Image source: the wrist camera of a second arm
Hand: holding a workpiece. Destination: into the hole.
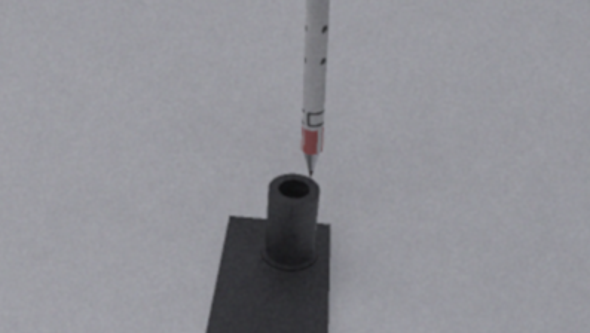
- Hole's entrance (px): [294, 188]
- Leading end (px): [310, 176]
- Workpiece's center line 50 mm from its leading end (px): [315, 56]
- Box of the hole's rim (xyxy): [278, 179, 310, 198]
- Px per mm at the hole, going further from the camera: 1.6
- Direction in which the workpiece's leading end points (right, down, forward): [0.01, 0.80, 0.60]
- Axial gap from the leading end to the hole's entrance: 1.1 mm
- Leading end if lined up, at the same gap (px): [294, 186]
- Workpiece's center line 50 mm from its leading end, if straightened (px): [321, 58]
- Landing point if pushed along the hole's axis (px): [310, 178]
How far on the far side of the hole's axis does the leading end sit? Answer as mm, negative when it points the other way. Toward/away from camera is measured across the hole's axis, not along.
+7.5
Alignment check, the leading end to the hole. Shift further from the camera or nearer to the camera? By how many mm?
Nearer, 7.5 mm
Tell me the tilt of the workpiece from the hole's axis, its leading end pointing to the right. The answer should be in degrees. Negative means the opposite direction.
+3
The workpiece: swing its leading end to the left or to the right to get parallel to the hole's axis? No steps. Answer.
Left
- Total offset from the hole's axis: 9.6 mm
